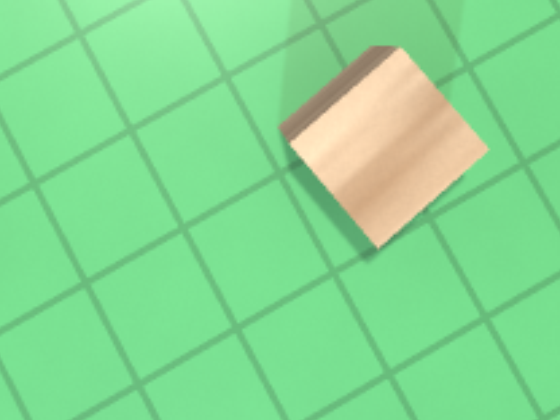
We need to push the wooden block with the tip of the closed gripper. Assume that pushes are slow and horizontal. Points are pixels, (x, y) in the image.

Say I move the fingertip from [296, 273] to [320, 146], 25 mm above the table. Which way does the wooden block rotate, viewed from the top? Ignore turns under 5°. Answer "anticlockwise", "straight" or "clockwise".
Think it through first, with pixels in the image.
In the image, it goes mostly up.
The center of mass is at [374, 137]. Projected to the push's height, it's at [383, 142].
The push's line passes left of the center of mass.
Pushing up, left of the center of mass, turns it clockwise.
Answer: clockwise
